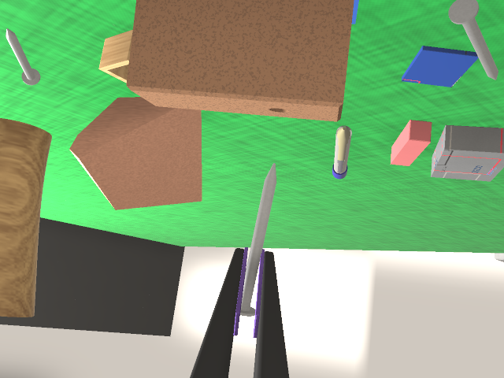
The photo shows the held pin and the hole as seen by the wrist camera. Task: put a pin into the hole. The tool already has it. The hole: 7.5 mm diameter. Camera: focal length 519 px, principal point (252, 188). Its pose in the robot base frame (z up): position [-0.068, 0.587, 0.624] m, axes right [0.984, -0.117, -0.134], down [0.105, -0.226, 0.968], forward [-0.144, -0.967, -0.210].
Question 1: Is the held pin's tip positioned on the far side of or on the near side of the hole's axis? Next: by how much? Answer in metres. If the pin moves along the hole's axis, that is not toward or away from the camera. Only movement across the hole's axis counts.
0.001 m to the far side

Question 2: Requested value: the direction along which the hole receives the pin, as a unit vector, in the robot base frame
[0.00, 0.18, -0.98]

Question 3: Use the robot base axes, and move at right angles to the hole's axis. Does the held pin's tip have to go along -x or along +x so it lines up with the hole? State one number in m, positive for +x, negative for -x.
0.000

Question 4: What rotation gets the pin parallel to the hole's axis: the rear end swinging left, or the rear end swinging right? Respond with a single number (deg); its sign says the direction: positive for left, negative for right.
-5.7

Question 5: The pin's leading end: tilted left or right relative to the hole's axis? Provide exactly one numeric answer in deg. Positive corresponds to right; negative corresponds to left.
5.7

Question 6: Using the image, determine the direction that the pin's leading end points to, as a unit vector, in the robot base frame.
[0.11, 0.30, -0.95]

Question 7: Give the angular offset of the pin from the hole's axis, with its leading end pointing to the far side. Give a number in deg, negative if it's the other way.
-7.7

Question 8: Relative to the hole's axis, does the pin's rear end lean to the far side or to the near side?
Far side

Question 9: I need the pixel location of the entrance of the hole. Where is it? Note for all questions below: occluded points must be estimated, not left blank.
(278, 110)

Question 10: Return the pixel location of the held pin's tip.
(274, 163)

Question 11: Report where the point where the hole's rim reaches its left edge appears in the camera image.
(269, 109)

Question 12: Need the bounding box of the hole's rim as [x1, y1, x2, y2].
[269, 108, 288, 112]

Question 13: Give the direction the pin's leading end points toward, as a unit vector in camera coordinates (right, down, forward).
[0.20, -0.97, -0.11]

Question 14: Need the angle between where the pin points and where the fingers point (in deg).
70.2

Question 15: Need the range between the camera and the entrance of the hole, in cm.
19.8 cm

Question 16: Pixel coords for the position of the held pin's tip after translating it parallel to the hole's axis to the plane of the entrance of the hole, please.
(280, 110)
